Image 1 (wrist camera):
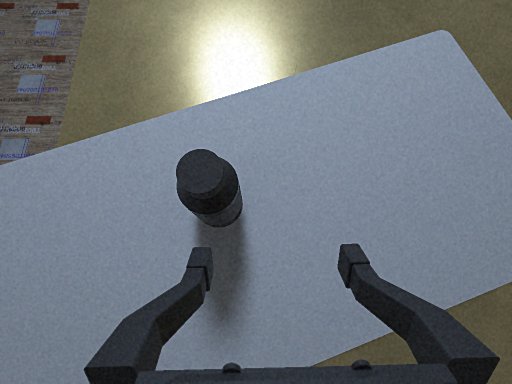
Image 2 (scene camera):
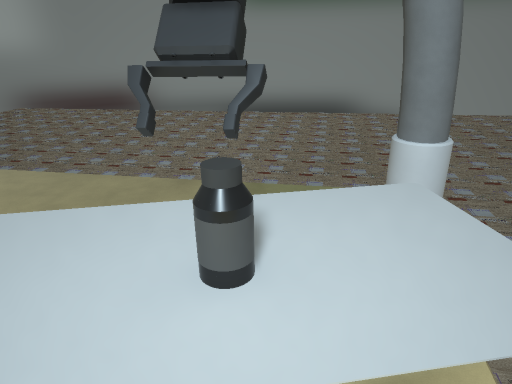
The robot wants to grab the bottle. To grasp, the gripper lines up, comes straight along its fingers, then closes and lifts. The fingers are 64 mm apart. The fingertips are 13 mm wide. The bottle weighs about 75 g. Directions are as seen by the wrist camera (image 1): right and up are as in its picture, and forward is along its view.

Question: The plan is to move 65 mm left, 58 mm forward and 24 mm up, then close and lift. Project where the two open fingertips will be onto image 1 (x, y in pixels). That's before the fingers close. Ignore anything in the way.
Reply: (136, 205) and (224, 203)

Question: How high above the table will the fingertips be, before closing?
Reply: 46 mm

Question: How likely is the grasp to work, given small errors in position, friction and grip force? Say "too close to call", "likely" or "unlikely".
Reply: unlikely

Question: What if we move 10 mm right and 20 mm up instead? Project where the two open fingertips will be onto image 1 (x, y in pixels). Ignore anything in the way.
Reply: (232, 220) and (358, 217)

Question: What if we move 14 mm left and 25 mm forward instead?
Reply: (196, 248) and (302, 246)
